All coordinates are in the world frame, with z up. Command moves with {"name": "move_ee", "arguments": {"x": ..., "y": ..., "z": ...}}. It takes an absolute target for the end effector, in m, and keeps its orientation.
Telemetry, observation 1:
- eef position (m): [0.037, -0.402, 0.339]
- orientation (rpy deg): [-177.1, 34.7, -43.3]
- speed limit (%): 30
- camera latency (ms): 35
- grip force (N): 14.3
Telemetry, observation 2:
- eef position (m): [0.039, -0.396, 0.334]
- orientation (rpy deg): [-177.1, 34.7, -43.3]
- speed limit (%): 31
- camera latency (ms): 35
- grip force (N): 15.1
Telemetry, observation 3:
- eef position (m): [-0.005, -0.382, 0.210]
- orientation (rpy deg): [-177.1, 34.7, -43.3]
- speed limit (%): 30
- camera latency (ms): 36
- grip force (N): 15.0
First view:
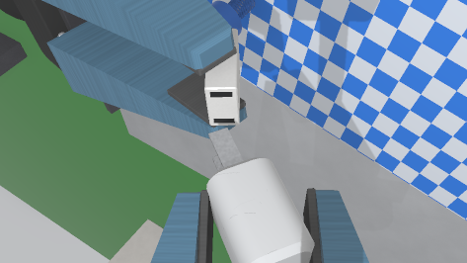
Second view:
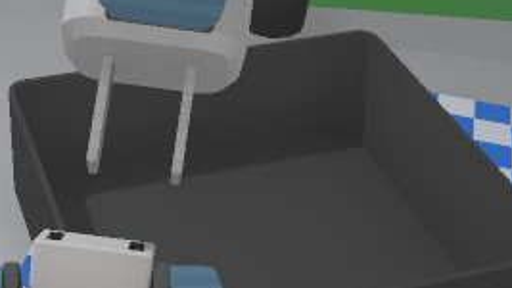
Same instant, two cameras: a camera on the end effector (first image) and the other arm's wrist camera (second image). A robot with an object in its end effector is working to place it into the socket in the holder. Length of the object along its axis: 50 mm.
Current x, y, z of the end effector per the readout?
[-0.005, -0.382, 0.210]

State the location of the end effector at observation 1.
[0.037, -0.402, 0.339]
